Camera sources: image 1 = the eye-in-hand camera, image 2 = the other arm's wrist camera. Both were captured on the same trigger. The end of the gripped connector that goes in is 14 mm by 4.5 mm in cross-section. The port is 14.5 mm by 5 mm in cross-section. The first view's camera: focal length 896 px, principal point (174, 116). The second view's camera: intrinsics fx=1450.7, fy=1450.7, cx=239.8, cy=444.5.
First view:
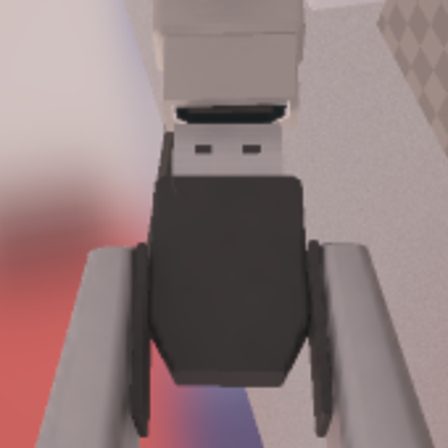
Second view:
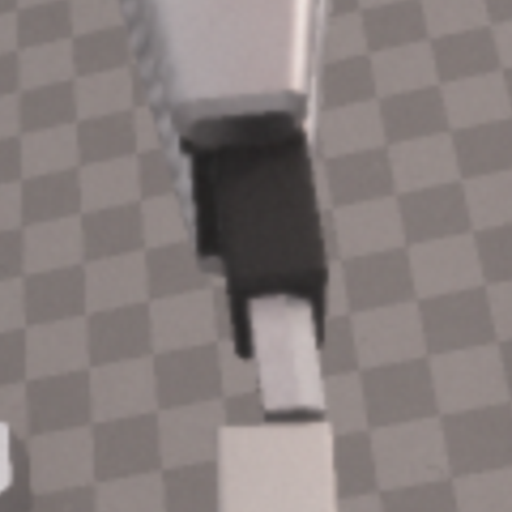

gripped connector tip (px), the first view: (227, 132)
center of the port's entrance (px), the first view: (231, 115)
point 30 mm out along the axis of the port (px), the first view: (238, 337)
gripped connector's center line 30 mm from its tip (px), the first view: (228, 348)
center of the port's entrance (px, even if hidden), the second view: (274, 456)
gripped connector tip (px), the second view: (295, 433)
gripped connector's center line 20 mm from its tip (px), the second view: (260, 193)
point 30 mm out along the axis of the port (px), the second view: (258, 102)
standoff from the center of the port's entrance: 1.6 mm
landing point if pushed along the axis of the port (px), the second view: (296, 453)
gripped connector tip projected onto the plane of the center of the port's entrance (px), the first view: (227, 121)
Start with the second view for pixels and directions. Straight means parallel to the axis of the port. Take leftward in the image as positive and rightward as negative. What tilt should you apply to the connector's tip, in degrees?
5°
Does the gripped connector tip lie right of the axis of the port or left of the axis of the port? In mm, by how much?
right, 1.7 mm
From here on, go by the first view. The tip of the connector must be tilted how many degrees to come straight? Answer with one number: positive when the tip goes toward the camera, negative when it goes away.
+5°
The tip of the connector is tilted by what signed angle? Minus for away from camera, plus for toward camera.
-5°
